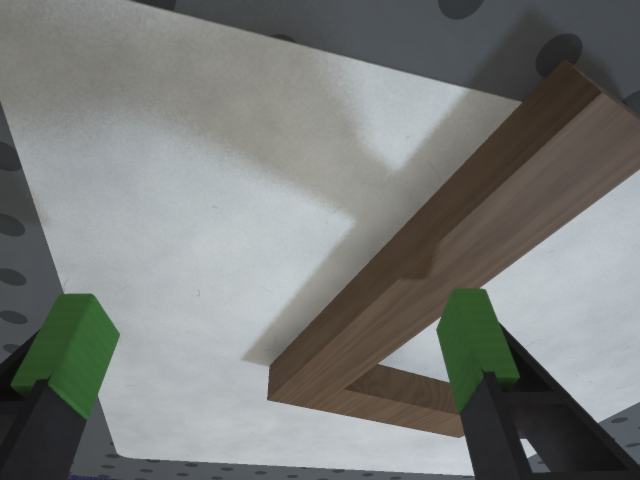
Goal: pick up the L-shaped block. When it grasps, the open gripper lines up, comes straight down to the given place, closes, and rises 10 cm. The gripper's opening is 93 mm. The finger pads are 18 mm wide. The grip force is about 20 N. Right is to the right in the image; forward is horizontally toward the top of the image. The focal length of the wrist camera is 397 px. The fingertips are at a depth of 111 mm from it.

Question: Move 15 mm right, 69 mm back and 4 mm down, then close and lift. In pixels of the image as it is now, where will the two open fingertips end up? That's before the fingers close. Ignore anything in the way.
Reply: [213, 400] and [439, 396]

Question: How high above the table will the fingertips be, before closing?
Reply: 27 mm

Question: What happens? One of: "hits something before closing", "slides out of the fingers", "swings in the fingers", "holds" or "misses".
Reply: misses
